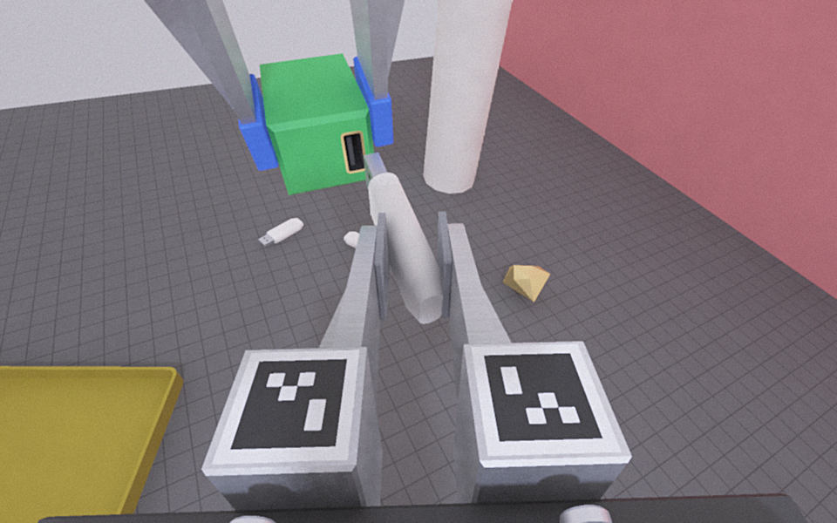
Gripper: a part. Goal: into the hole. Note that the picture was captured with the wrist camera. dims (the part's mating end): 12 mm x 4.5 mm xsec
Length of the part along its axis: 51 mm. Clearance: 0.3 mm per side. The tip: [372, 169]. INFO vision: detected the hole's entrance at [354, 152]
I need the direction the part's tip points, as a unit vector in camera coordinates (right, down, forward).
[-0.33, -0.77, 0.55]
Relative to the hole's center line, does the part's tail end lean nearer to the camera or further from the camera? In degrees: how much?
further, 6°
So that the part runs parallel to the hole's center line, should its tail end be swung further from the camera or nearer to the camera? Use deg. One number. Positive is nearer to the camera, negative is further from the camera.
6
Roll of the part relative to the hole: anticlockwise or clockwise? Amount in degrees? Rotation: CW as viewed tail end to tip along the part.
clockwise, 1°
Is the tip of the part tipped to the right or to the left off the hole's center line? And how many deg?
left, 1°
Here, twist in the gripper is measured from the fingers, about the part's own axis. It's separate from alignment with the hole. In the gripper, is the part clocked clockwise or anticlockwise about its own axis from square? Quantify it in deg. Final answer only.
clockwise, 2°
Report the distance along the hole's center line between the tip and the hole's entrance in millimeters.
6.5 mm
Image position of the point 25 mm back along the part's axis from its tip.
[397, 229]
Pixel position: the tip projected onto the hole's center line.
[358, 164]
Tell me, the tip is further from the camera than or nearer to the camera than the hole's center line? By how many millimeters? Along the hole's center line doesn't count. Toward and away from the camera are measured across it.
further, 3.2 mm
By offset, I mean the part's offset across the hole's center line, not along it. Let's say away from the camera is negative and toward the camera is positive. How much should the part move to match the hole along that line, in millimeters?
+3.2 mm
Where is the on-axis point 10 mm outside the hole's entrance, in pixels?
[361, 171]
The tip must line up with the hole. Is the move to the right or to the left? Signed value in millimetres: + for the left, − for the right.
3.2
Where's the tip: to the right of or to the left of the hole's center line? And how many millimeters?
right, 3.2 mm
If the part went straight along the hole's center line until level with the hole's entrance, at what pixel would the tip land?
[367, 157]
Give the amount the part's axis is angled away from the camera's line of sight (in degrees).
42°
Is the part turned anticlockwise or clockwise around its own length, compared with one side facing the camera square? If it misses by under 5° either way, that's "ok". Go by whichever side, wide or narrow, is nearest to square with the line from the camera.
clockwise
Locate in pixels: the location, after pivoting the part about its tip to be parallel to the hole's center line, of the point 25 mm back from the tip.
[393, 223]
